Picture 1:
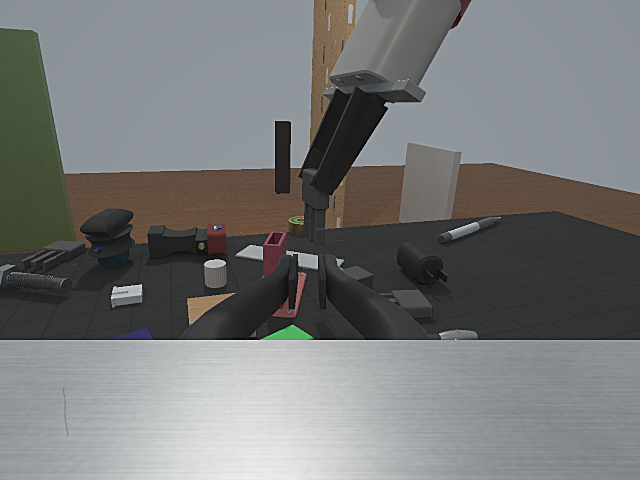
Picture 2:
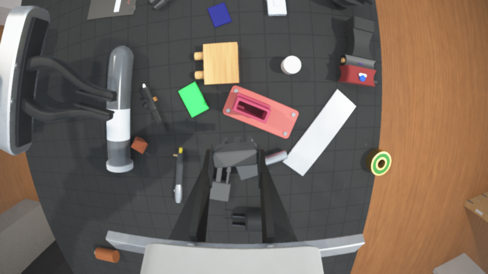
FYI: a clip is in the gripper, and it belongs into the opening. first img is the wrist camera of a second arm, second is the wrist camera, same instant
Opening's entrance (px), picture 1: (275, 238)
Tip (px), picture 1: (313, 240)
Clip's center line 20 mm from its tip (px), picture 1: (314, 214)
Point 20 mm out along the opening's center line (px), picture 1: (275, 211)
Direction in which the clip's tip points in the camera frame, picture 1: [-0.03, 0.94, 0.35]
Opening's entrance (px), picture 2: (251, 110)
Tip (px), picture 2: (238, 140)
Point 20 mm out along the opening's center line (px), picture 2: (252, 113)
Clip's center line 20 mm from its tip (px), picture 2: (237, 146)
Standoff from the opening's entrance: 0.2 mm
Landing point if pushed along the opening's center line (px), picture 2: (238, 140)
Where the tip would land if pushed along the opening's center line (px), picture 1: (313, 240)

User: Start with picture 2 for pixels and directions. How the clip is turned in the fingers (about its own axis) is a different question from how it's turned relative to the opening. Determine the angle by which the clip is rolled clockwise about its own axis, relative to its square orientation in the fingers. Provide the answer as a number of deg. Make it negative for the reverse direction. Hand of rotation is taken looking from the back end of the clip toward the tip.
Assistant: -5

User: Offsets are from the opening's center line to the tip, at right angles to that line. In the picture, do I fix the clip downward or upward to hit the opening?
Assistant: Fix it upward in the picture.

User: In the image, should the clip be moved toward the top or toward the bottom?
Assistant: Top

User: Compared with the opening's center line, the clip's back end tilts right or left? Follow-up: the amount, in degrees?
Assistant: 0°

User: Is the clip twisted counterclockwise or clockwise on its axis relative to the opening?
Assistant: Counterclockwise

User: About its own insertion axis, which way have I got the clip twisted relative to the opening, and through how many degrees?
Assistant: Counterclockwise, through 27 degrees.
